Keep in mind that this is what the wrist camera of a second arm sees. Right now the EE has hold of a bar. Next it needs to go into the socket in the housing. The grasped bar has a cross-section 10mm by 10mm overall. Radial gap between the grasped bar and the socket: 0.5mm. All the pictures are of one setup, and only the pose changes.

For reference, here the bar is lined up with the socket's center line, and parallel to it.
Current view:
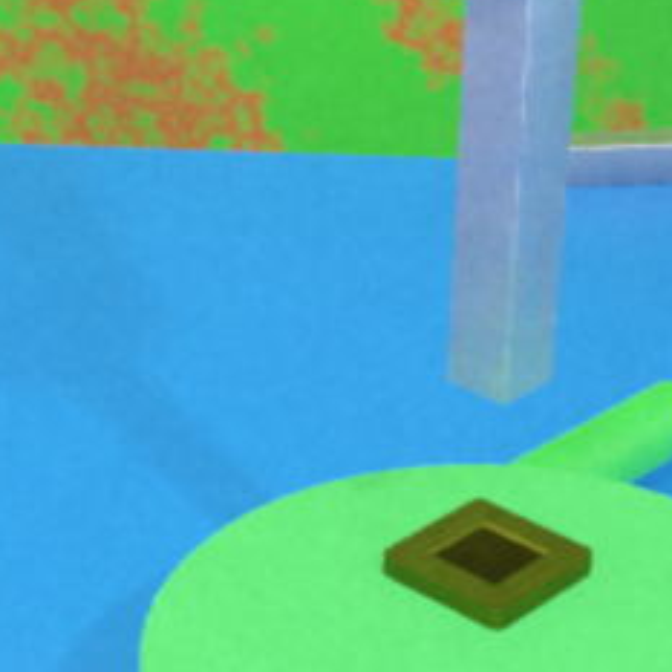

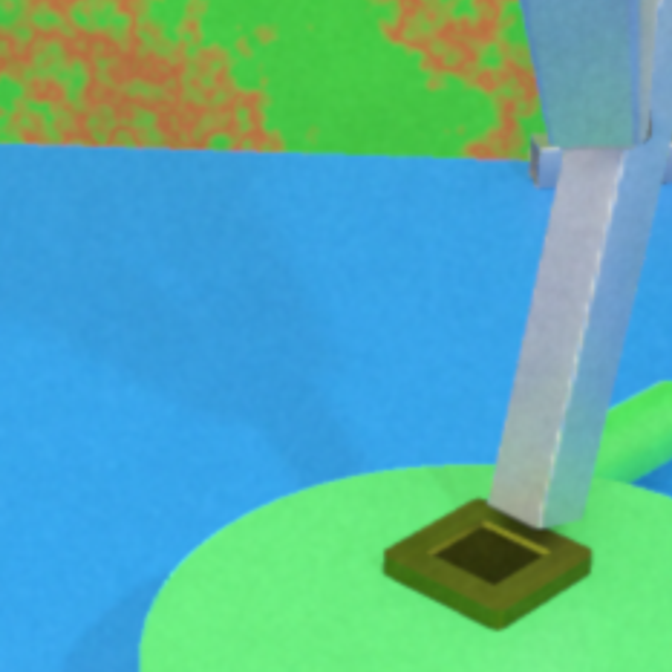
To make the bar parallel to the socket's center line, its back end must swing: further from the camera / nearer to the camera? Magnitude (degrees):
nearer, 11 degrees

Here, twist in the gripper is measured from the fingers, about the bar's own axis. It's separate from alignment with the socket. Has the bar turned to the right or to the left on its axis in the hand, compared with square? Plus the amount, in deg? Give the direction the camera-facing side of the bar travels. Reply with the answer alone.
left, 27 degrees

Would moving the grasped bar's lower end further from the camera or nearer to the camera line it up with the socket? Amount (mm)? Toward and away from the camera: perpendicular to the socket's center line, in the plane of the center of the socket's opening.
nearer, 9.4 mm

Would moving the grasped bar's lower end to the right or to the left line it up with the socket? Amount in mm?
left, 6.0 mm

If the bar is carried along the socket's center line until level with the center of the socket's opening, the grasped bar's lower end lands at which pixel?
[534, 519]
